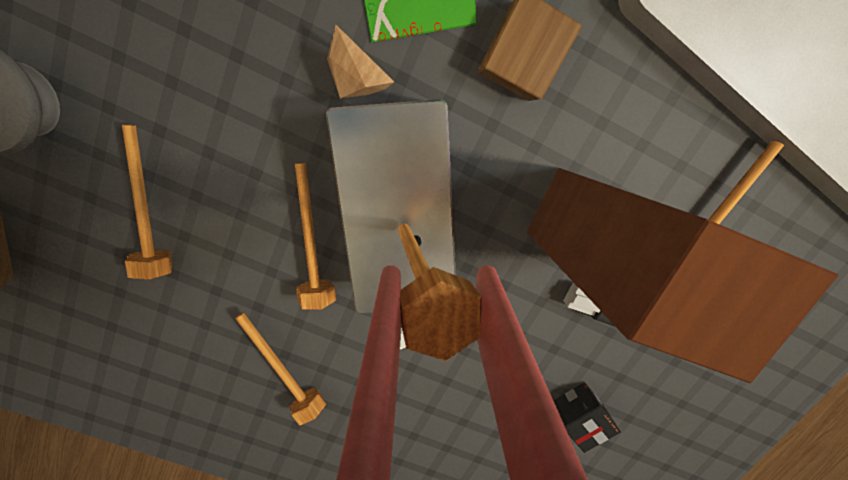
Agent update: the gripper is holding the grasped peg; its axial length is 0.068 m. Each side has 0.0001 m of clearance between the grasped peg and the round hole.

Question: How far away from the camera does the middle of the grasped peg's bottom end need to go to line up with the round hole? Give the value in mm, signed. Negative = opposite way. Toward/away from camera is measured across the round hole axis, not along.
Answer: 6
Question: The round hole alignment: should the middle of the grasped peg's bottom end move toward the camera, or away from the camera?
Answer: Away
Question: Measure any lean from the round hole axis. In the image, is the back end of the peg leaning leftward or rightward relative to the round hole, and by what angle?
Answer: Rightward, 9°
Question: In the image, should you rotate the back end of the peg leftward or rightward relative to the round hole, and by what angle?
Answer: Leftward, 9°
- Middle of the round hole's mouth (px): x=415, y=241
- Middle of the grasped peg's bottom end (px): x=403, y=229
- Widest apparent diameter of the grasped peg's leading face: 12 px
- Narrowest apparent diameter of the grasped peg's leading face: 12 px
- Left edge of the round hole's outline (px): x=409, y=240
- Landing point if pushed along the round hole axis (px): x=404, y=225
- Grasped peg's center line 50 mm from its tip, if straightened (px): x=395, y=287
